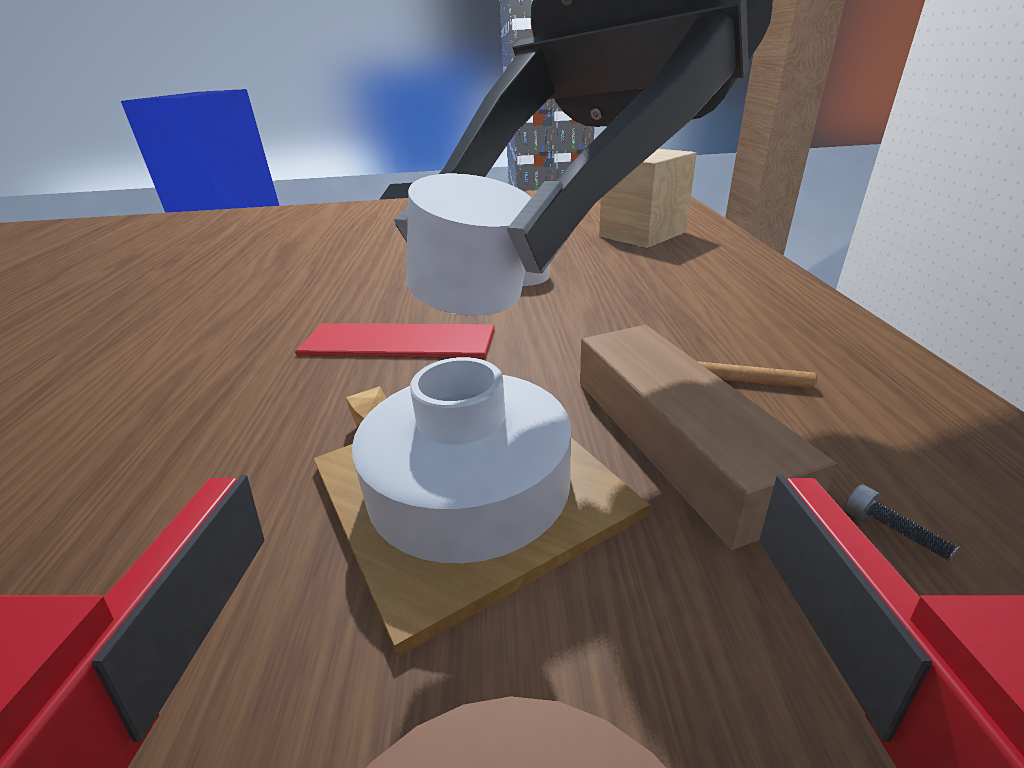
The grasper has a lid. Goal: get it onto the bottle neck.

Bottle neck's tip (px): [456, 379]
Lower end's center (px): [464, 283]
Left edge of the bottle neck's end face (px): [411, 384]
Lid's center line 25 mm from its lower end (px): [473, 206]
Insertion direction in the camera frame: [0.05, 0.84, 0.54]
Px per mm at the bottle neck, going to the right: 3.0
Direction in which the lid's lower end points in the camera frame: [-0.16, 0.75, 0.64]
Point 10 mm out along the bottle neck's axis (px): [453, 353]
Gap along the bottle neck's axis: 32 mm
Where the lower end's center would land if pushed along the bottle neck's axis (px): [473, 370]
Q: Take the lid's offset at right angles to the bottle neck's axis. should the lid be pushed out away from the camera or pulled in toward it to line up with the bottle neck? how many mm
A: pulled in toward the camera, 5 mm
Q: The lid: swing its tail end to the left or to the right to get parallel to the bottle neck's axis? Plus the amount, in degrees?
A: Left, 11°
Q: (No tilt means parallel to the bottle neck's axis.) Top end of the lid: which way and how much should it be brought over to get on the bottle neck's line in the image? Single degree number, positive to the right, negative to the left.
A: -11°
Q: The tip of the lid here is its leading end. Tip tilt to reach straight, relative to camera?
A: 10° toward the camera.
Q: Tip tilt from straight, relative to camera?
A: 10° away from the camera.
